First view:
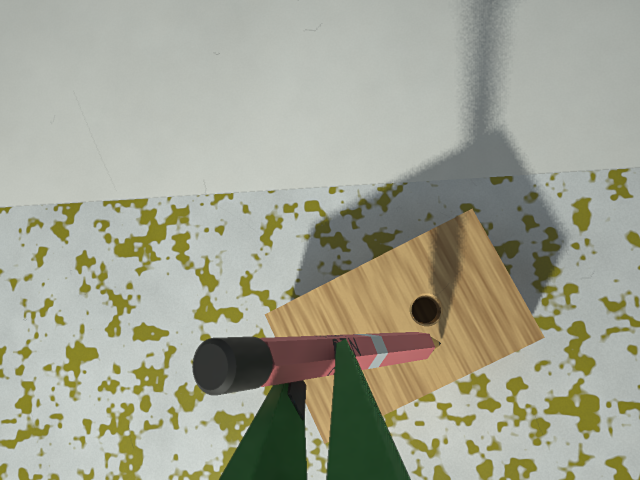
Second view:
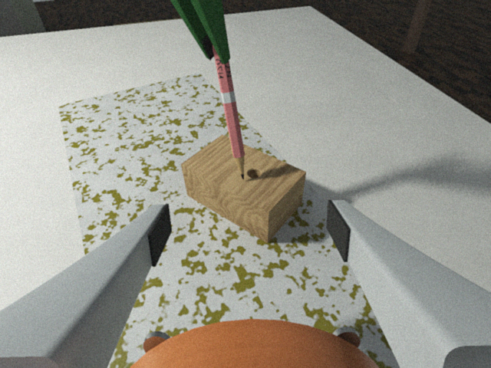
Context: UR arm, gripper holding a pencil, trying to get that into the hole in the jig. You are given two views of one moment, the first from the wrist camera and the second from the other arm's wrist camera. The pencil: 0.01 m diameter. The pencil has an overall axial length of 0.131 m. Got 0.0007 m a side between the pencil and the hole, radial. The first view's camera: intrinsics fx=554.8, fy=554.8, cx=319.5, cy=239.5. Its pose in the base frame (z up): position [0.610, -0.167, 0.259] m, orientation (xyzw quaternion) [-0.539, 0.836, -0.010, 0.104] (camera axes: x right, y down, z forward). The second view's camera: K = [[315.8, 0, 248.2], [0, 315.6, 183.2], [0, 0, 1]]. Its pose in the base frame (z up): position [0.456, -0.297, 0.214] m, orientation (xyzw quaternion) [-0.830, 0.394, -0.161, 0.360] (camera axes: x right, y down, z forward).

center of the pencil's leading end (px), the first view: [439, 343]
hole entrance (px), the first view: [426, 309]
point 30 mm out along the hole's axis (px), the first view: [428, 309]
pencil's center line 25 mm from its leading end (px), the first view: [417, 345]
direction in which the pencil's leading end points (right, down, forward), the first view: [0.49, 0.13, 0.86]
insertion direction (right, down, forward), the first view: [0.16, 0.13, 0.98]
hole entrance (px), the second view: [254, 173]
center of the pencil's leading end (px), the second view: [243, 179]
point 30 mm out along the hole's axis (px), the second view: [254, 143]
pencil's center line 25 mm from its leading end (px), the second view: [237, 150]
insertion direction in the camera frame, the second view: [0.02, 0.72, 0.69]
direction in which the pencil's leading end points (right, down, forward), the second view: [0.15, 0.90, 0.42]
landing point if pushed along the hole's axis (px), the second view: [243, 181]
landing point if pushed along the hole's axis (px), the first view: [439, 343]
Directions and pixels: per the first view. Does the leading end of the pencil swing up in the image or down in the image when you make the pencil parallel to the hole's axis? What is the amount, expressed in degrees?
1 degree up
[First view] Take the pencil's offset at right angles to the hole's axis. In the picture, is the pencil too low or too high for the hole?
It's too low in the picture.
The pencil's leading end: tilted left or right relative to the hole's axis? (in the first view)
right
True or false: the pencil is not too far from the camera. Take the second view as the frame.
True
